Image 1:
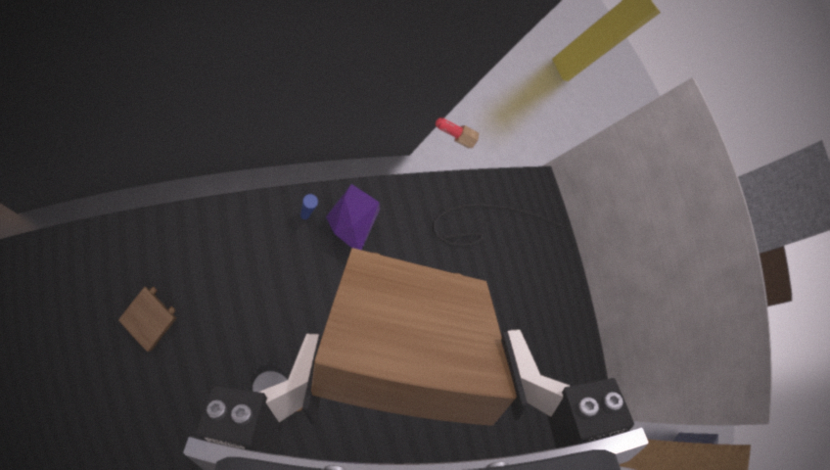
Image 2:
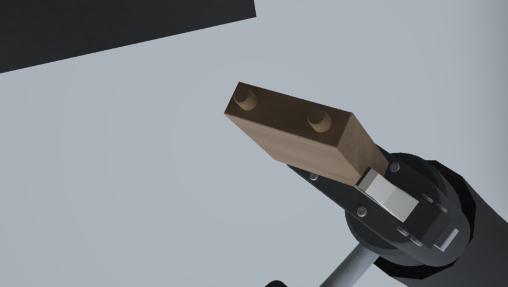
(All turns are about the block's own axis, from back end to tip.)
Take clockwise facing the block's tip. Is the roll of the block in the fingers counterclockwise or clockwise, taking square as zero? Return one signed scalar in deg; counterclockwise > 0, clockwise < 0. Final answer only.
17
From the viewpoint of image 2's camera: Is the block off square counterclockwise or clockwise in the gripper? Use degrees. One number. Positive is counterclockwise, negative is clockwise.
17
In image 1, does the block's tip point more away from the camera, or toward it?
Away
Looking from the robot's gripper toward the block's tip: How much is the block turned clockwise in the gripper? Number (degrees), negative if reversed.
17
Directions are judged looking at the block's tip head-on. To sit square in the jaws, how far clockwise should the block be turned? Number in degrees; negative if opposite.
17
